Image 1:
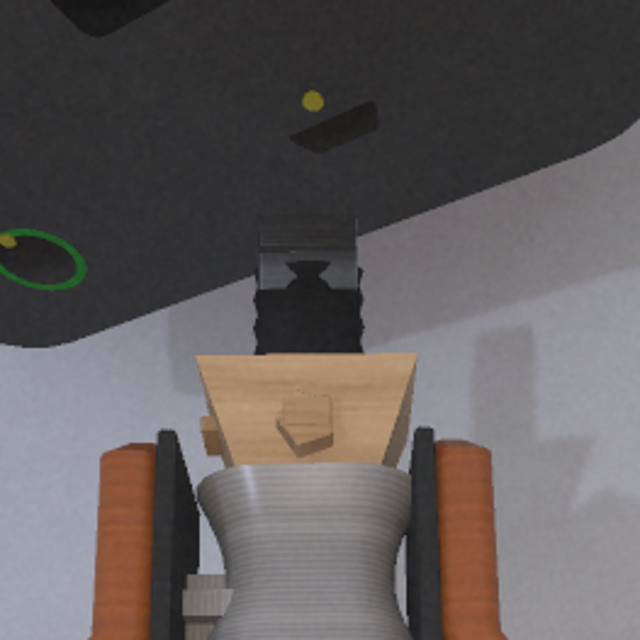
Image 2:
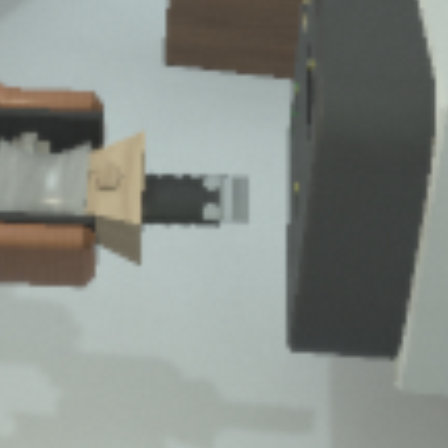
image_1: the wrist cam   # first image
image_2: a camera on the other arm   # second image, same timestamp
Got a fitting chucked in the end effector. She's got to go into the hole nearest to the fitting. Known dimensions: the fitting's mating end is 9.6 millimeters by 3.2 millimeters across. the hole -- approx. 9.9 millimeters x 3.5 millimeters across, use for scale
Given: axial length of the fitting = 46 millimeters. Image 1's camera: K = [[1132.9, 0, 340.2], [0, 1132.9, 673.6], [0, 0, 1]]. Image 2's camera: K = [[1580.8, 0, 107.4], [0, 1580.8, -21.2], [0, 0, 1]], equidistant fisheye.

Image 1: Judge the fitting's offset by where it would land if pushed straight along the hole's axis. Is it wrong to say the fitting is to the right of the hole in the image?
Yes
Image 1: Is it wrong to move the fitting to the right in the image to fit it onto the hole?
No
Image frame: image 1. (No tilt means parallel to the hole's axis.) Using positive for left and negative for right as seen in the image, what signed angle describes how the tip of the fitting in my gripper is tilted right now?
4°
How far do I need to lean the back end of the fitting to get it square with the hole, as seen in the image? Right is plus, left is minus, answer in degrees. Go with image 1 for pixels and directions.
-4°
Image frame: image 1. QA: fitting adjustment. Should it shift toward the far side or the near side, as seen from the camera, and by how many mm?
Near side, 3.8 mm
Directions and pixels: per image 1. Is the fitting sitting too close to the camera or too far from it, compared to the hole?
Too far
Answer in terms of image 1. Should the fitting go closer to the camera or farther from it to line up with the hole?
Closer
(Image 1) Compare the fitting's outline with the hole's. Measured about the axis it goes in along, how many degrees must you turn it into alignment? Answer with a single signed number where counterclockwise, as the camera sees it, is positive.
+32 degrees
